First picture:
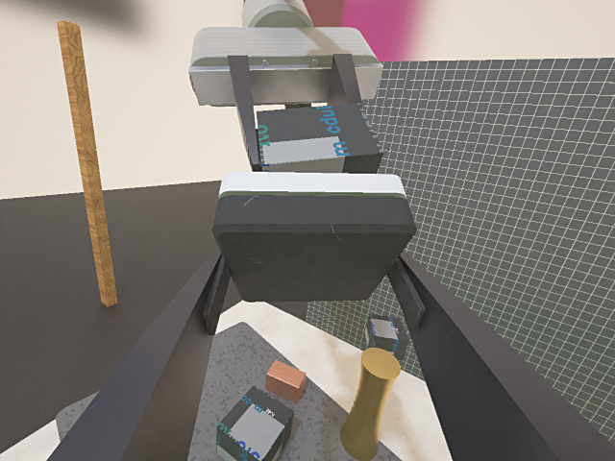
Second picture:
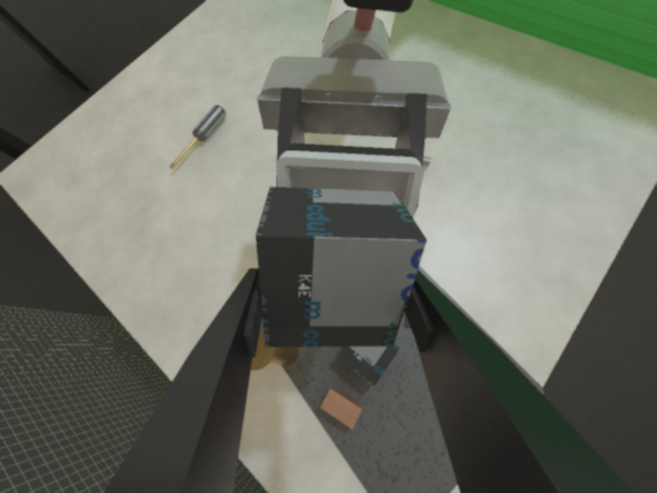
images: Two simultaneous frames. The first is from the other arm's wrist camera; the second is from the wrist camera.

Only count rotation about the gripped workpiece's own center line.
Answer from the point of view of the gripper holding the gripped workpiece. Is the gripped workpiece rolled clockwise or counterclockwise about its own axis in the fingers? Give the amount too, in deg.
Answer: clockwise, 2 degrees

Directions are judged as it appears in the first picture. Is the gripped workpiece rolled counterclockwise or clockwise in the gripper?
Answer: counterclockwise
